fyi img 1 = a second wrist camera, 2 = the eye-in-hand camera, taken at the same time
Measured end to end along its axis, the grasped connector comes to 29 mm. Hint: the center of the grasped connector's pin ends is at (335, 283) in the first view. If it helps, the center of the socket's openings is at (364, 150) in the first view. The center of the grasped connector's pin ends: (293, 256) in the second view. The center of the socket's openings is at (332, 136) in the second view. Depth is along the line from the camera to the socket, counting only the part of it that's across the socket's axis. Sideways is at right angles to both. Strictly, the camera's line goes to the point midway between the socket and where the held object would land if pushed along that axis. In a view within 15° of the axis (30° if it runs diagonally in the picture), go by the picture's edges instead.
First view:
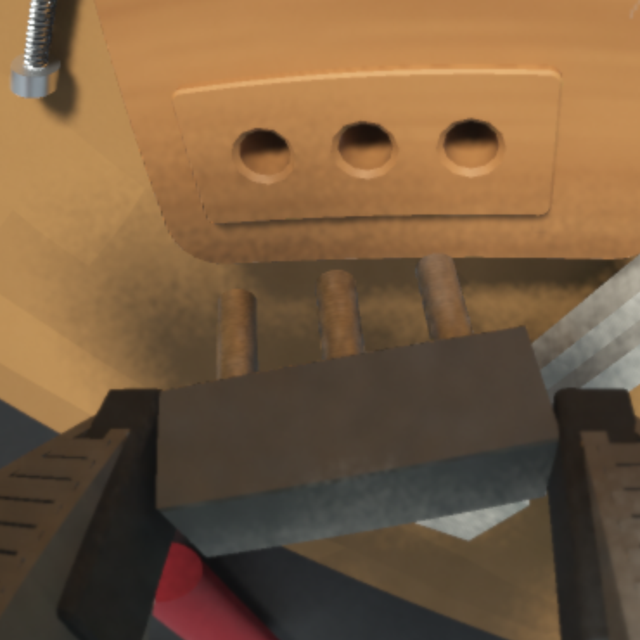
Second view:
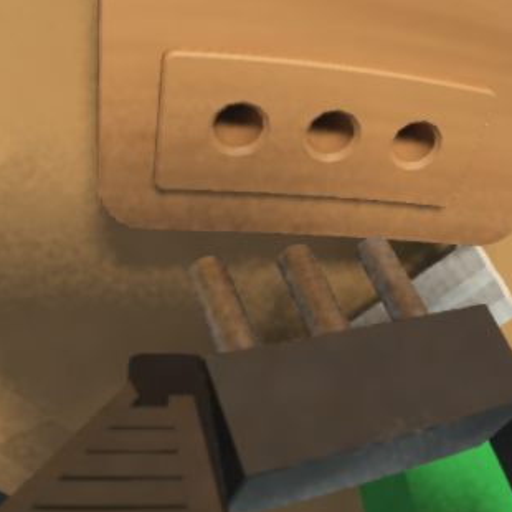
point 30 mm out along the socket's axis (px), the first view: (320, 344)
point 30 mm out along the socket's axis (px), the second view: (418, 316)
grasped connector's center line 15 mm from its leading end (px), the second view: (341, 354)
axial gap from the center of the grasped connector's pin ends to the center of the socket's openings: 7.6 mm
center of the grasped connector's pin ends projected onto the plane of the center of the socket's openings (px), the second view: (280, 218)
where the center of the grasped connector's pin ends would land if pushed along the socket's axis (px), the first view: (344, 243)
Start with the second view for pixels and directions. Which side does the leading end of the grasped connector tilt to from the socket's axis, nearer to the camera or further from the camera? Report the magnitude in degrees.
12° nearer
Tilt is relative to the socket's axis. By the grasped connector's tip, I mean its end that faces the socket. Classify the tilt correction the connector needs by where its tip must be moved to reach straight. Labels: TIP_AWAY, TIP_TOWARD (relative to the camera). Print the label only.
TIP_AWAY
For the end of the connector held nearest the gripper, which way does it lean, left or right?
right
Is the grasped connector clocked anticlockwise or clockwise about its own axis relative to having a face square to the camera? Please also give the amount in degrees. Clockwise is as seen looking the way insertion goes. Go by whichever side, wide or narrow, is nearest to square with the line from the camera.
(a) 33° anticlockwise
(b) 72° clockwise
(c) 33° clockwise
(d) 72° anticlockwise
c
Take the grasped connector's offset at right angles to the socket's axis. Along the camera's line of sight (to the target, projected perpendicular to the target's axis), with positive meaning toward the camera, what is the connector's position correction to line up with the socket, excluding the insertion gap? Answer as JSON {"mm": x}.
{"mm": 9.4}
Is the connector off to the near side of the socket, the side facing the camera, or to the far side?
far
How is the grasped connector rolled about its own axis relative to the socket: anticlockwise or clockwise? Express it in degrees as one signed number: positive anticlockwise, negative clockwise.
0
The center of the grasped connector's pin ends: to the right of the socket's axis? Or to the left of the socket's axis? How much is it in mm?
10.6 mm left
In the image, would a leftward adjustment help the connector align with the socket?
No
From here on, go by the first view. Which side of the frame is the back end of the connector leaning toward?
Right
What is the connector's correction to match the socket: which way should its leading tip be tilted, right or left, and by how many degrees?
Right, 14 degrees
